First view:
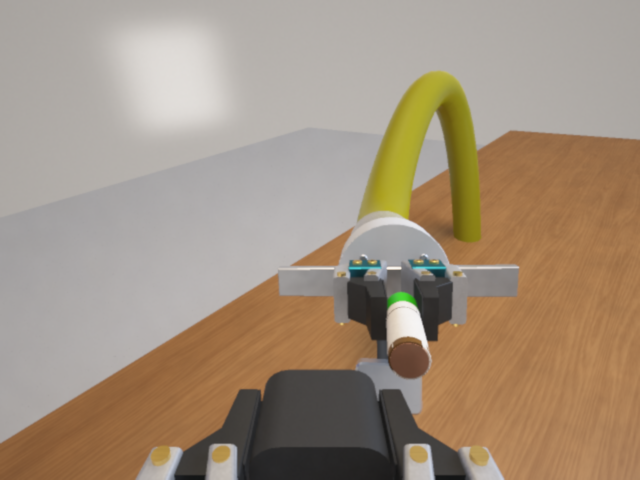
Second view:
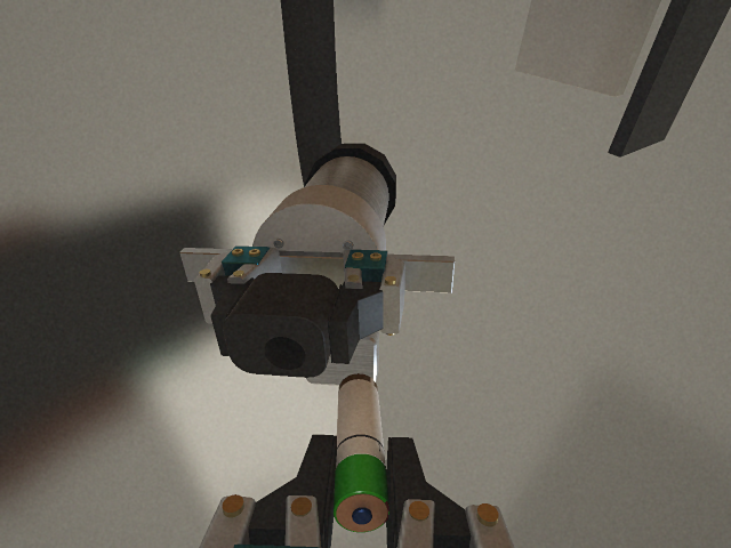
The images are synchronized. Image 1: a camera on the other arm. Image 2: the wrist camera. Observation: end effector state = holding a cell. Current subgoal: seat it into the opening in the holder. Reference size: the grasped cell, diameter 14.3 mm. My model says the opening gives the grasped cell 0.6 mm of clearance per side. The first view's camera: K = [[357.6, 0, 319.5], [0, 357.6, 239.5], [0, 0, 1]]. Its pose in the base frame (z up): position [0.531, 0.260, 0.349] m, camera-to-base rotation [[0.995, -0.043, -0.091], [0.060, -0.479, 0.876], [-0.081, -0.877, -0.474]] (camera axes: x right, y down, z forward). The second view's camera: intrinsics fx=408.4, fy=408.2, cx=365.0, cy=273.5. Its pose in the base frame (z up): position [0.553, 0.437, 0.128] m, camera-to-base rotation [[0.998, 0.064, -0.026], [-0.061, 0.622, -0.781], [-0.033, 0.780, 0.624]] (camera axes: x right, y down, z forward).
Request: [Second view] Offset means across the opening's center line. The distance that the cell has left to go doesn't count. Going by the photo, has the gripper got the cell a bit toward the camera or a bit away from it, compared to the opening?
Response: A bit away from the camera, 4 mm.
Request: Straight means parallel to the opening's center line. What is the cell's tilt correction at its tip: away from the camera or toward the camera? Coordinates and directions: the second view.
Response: The tip needs 11° toward the camera.
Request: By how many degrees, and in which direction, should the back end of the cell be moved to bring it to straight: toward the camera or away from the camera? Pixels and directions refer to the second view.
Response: 11°, away from the camera
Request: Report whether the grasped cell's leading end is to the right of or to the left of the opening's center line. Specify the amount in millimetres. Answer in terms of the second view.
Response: 29 mm right
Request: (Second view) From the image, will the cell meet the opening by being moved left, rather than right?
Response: Yes
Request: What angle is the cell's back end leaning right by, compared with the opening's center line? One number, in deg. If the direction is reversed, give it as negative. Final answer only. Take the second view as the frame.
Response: +6
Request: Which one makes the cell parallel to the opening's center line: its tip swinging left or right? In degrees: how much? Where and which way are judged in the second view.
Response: 6° right
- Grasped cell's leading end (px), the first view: (409,361)
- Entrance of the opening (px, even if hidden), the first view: (329,396)
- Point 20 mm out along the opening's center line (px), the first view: (328,358)
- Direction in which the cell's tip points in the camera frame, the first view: [-0.17, 0.19, -0.97]
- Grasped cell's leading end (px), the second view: (358,389)
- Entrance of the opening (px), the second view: (284,353)
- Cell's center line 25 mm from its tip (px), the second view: (359,440)
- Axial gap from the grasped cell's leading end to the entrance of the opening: 3 mm
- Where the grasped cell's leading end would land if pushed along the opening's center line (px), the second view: (359,384)
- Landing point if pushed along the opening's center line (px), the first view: (411,366)
